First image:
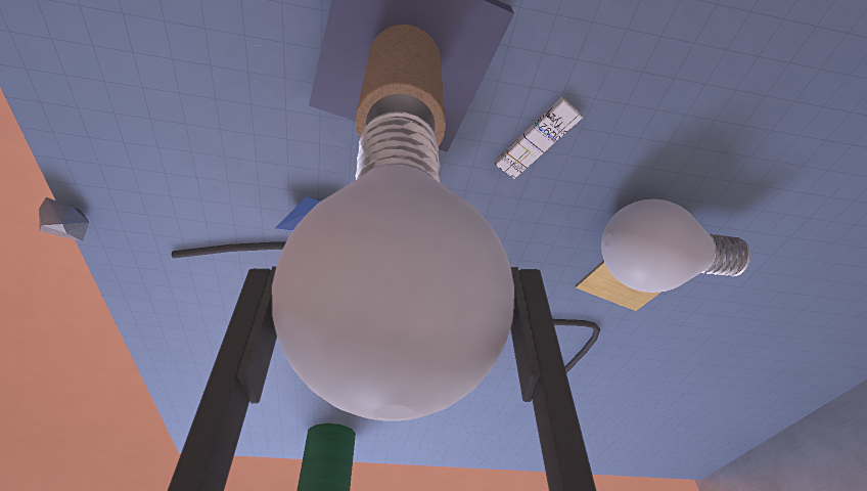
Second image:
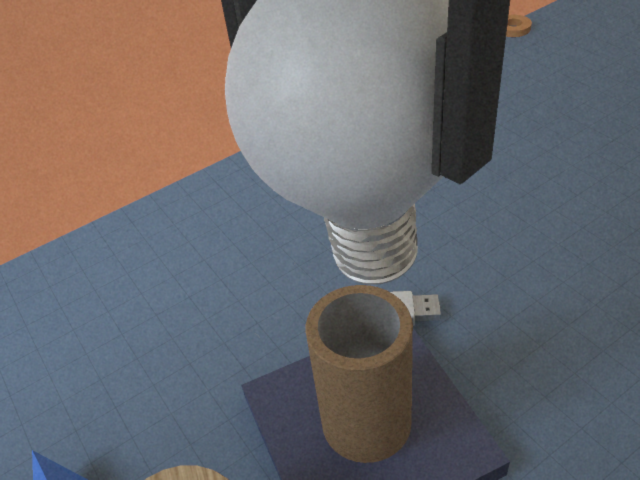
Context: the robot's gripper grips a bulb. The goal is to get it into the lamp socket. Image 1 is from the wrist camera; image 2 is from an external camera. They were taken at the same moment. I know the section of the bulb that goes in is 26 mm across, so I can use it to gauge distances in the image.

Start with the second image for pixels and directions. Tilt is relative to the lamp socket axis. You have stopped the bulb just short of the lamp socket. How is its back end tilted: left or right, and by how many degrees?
Left, 4°

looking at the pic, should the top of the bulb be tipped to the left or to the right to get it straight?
right

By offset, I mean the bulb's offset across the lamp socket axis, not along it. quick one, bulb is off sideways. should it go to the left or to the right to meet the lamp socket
to the left

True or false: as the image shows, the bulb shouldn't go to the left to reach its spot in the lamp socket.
False

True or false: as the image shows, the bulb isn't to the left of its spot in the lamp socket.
True

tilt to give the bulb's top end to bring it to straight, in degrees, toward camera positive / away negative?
-6°

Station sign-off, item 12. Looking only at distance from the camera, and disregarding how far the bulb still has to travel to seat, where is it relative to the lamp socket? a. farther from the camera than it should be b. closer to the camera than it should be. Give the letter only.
a

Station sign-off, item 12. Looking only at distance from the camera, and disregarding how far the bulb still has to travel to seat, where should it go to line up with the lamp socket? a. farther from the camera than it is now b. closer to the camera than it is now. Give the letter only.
b
